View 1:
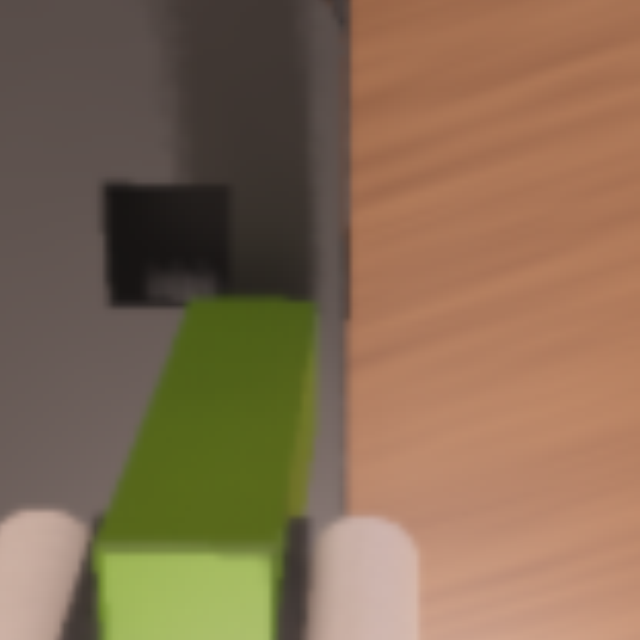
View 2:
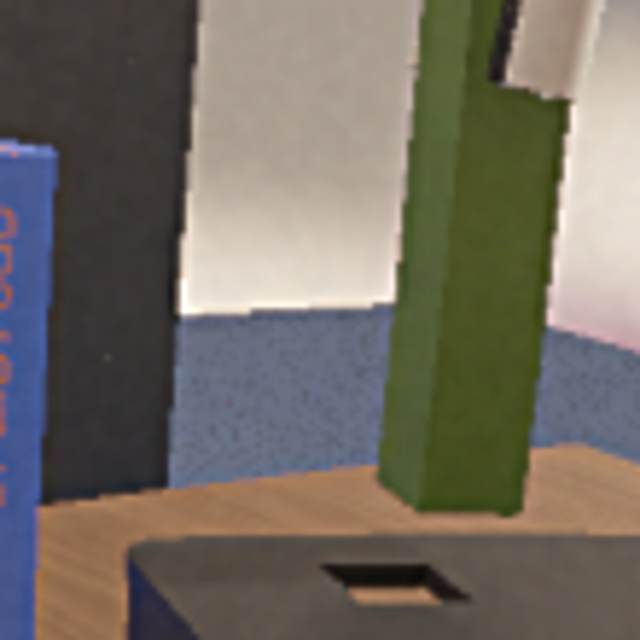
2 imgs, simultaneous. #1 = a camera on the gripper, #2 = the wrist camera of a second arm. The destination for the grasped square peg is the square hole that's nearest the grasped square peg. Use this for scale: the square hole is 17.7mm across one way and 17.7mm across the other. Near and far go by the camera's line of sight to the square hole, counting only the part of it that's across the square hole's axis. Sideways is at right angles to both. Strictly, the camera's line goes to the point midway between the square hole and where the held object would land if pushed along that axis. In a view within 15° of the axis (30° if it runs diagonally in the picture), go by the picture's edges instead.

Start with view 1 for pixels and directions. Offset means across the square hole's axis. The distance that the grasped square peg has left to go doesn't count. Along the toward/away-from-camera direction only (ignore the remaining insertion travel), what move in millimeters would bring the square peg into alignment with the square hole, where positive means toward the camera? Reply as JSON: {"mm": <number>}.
{"mm": 7.8}
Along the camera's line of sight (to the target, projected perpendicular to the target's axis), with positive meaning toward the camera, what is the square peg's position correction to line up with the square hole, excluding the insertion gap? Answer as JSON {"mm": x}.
{"mm": 7.8}
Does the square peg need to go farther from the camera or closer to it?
Closer to the camera, by 7.8 mm.
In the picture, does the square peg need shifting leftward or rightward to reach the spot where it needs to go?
It needs shifting leftward.
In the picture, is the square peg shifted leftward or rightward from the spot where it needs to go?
It's shifted rightward.
